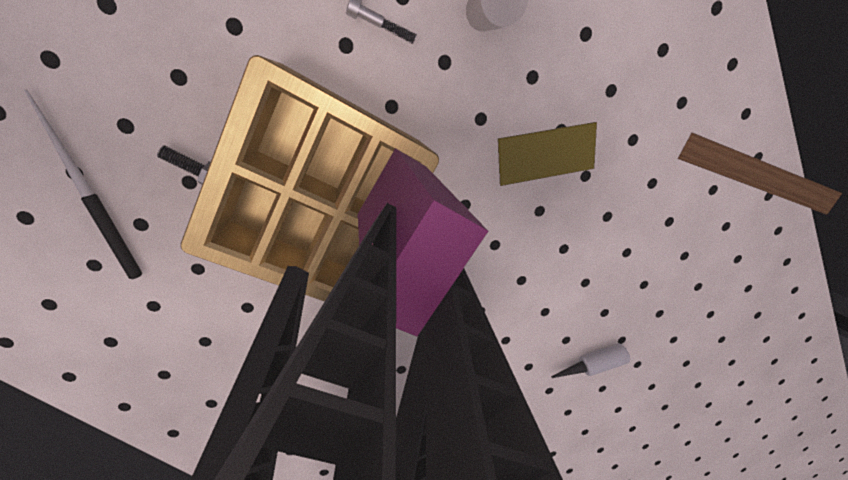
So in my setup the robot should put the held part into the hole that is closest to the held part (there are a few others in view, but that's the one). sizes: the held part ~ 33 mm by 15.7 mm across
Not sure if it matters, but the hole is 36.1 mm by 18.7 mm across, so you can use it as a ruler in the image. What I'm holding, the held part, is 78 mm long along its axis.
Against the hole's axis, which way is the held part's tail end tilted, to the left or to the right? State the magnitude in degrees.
0 degrees

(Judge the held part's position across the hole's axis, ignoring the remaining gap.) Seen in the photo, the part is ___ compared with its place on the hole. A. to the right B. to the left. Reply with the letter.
A

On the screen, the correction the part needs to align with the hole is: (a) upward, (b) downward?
(b) downward

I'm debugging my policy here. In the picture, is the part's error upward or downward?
Upward

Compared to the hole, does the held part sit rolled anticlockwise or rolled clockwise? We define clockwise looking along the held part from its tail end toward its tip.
clockwise

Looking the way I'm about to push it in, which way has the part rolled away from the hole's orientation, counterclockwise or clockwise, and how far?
Clockwise, 3°.

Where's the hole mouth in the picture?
[382, 187]

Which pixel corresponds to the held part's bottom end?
[391, 190]

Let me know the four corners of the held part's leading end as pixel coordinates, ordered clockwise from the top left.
[395, 147], [426, 166], [388, 229], [357, 214]

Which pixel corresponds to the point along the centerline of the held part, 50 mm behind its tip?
[408, 231]

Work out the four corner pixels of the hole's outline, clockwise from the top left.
[382, 146], [416, 164], [383, 226], [349, 211]

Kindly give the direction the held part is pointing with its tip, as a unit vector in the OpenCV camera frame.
[-0.18, -0.38, 0.91]

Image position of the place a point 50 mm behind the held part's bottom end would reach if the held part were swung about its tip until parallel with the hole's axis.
[408, 231]

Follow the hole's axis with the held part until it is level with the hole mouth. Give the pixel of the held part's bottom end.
[387, 178]

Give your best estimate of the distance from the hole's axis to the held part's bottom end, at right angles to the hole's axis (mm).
5 mm
